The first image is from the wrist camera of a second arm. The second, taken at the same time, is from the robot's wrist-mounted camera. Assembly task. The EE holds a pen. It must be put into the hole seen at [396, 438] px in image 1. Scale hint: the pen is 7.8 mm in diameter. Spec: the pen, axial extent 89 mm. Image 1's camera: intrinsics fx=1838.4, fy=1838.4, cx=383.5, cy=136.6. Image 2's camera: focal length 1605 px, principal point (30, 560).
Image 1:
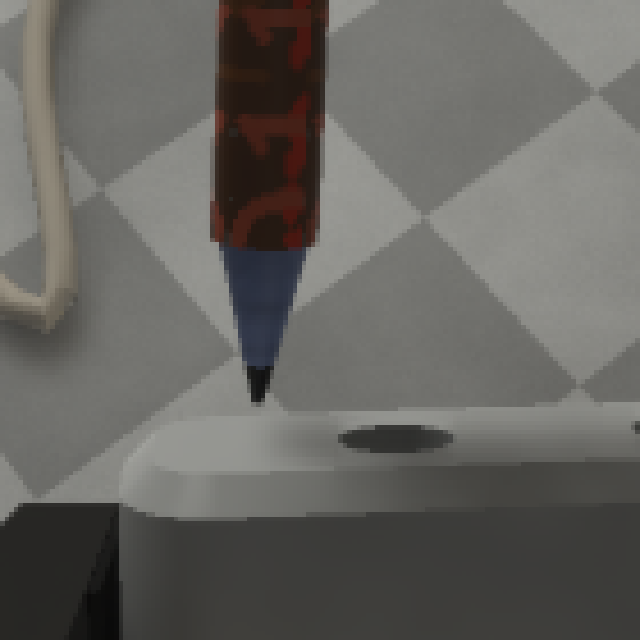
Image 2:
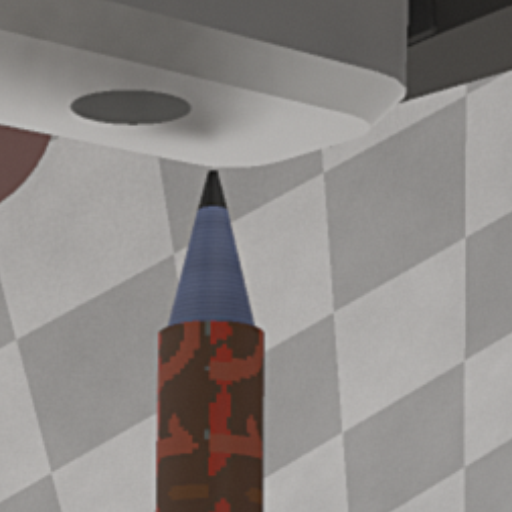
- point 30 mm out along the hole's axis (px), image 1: (391, 20)
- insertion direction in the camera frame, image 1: [0.01, 1.00, 0.07]
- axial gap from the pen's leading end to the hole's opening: 2 mm

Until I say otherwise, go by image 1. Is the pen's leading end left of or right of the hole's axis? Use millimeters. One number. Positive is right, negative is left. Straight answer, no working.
-10
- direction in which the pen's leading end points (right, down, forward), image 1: [-0.05, 0.99, 0.16]

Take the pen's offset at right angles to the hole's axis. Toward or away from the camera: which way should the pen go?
Toward the camera

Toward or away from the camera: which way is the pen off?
Away from the camera

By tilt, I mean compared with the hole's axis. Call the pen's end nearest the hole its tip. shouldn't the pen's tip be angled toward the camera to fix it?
yes

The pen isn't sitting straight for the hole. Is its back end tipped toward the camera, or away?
Toward
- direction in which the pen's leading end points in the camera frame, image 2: [0.02, -0.99, 0.11]
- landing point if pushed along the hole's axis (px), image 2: (213, 141)
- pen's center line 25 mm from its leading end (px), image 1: (271, 62)
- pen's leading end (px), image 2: (212, 171)
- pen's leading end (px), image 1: (257, 403)
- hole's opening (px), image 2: (130, 108)
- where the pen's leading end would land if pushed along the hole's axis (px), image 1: (258, 433)
